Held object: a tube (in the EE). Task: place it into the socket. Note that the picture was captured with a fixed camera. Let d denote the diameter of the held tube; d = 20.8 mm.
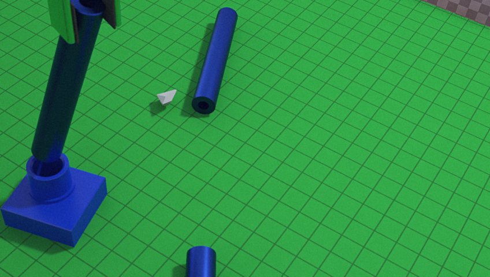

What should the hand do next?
Tilt the tube's rear end 16° left and 7° away from the camera, pivoting on its lower end. Move the tube 1.3 mm left and 3.1 mm towards the camera. Then push it straight in.
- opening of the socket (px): (47, 164)
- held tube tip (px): (46, 150)
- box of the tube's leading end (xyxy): [31, 139, 61, 162]
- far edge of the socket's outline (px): (45, 153)
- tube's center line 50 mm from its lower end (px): (59, 102)
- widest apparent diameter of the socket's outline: 31 px
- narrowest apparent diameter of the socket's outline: 22 px
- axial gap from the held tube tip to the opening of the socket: 10.6 mm
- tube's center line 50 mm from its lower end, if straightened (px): (35, 97)
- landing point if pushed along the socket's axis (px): (48, 160)
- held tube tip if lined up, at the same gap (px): (45, 154)
